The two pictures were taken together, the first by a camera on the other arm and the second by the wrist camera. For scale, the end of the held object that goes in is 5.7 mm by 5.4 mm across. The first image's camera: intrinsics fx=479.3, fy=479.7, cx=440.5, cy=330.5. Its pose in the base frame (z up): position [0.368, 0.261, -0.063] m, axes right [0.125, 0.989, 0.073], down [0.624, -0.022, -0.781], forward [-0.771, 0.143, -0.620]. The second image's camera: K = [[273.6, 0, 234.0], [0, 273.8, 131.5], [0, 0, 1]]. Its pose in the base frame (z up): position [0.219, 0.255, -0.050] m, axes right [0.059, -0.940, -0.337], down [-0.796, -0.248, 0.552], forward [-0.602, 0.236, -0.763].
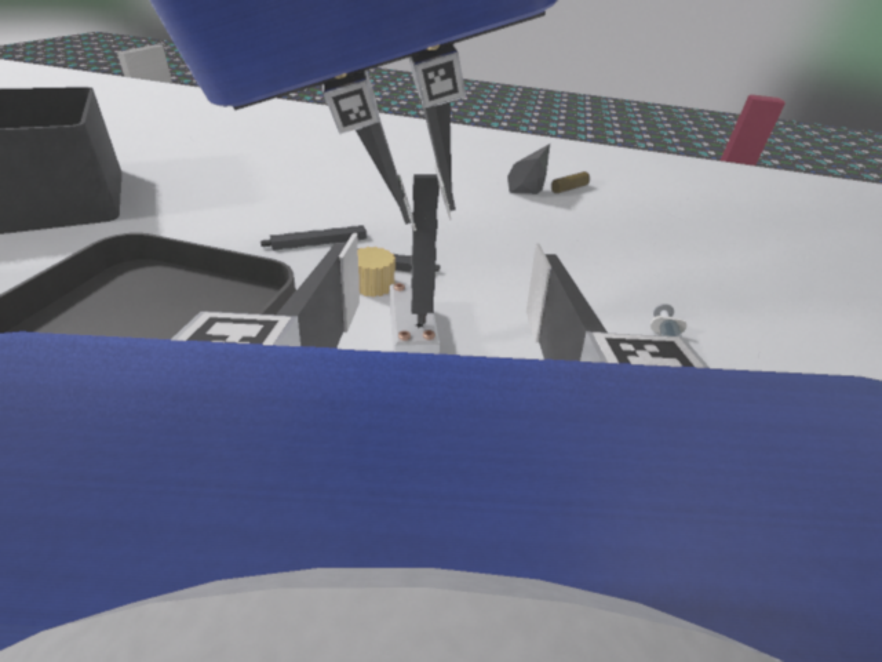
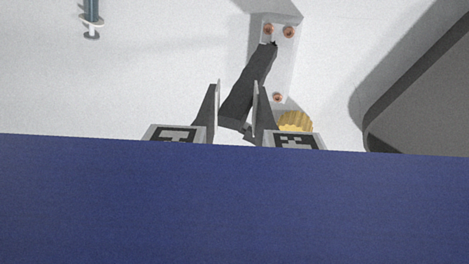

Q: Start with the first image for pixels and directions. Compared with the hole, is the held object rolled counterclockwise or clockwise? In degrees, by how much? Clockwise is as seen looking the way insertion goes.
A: Unclear from this view: probably between 14° clockwise and 14° counterclockwise. A closer look or another angle would help.
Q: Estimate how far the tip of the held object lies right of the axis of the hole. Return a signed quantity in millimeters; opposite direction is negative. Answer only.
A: 1
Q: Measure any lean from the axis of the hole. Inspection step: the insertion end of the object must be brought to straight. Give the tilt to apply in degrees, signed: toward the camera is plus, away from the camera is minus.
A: -8°
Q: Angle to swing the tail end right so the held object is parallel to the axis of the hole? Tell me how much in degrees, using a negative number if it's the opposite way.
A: 2
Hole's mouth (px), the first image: (419, 325)
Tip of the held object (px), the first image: (421, 322)
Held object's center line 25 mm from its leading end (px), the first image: (423, 282)
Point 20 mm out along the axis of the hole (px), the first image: (421, 295)
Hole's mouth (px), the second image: (273, 44)
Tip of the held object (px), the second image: (270, 45)
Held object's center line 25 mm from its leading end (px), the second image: (260, 63)
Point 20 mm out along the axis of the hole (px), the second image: (265, 54)
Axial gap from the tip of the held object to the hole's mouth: 2 mm
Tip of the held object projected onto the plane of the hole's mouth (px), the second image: (271, 44)
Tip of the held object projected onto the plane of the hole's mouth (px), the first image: (421, 325)
